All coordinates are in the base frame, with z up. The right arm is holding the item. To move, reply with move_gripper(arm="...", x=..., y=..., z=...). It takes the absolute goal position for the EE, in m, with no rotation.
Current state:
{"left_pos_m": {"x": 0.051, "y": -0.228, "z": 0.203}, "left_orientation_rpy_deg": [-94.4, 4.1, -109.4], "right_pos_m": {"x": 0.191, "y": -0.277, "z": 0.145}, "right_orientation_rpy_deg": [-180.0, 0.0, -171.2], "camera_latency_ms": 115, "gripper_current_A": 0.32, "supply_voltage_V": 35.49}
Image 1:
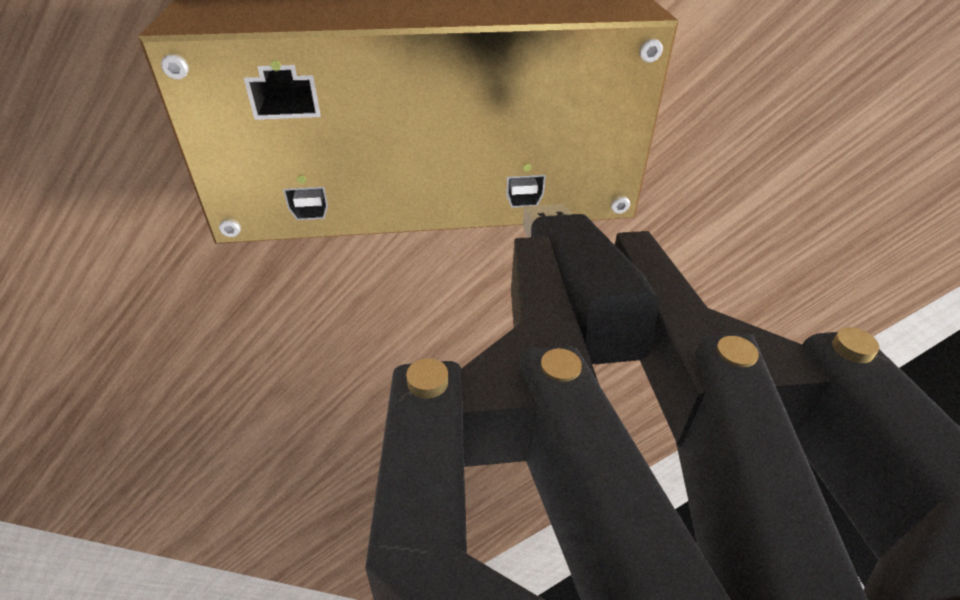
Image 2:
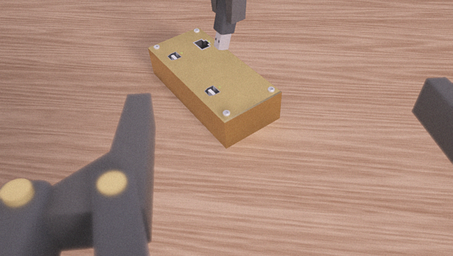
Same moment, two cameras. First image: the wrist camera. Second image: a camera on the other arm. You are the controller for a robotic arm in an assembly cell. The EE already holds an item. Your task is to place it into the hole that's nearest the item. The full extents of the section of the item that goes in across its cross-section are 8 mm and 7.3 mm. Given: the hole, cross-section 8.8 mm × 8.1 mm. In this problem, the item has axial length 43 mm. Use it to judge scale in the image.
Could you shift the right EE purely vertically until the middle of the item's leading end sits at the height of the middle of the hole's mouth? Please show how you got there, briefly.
Now at {"x": 0.191, "y": -0.277, "z": 0.145}
Move by {"x": 0.000, "y": 0.000, "z": -0.031}
x: 0.191 + 0.000 = 0.191
y: -0.277 + 0.000 = -0.277
z: 0.145 - 0.031 = 0.114
So: move_gripper(arm="right", x=0.191, y=-0.277, z=0.114)
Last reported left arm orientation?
[-94.4, 4.1, -109.4]
